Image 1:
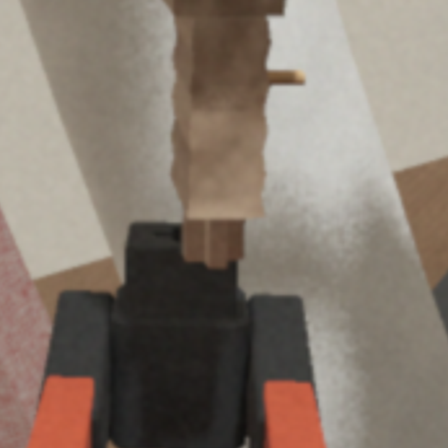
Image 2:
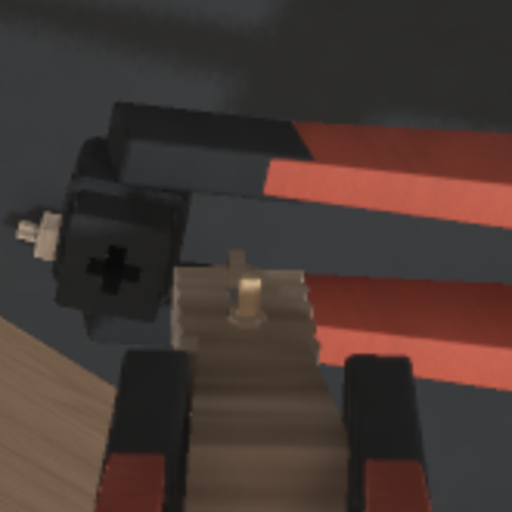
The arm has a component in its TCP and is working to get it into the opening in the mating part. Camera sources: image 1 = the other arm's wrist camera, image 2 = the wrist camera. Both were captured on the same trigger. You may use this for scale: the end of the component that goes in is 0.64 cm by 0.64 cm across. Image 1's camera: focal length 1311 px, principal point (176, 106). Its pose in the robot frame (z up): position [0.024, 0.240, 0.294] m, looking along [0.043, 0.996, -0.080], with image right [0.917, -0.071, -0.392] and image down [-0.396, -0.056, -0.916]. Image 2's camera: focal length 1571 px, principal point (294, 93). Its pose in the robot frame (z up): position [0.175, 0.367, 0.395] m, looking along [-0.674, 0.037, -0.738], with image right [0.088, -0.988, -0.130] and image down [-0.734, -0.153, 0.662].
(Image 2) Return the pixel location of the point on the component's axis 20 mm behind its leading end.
(244, 351)
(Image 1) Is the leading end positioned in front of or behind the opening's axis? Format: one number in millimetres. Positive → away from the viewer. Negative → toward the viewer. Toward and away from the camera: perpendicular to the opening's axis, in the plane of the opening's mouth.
-15
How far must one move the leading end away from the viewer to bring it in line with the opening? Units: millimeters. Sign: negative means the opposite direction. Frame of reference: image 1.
15
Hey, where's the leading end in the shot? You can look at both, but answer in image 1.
(213, 257)
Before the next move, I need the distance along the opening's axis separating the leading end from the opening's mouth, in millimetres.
1
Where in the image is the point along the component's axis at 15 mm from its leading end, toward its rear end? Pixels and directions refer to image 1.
(217, 122)
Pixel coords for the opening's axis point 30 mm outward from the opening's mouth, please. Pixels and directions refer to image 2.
(85, 391)
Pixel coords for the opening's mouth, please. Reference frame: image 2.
(113, 270)
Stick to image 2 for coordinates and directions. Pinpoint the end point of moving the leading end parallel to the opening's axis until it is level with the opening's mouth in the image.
(234, 268)
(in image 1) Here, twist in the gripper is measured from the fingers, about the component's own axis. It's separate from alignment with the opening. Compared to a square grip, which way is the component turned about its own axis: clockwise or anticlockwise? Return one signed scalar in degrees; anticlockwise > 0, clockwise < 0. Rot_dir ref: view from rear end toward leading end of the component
-3
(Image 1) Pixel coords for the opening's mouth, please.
(181, 234)
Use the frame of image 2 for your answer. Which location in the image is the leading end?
(233, 272)
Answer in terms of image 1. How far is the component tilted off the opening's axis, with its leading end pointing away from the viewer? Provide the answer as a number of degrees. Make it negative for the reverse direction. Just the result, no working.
5
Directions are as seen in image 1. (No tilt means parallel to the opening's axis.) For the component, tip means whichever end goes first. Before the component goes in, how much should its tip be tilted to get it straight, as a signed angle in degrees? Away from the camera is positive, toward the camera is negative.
-5°
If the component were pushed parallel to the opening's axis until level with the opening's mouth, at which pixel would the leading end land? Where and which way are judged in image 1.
(212, 268)
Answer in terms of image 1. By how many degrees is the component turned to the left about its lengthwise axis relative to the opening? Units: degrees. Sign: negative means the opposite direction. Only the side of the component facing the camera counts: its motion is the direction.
-7
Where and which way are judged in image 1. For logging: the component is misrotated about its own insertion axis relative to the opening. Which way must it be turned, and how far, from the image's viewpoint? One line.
clockwise 7 degrees
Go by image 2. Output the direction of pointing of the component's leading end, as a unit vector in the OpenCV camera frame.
[-0.10, -0.33, 0.94]
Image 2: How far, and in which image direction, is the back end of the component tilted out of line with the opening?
5° to the right
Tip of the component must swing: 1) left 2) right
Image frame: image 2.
2
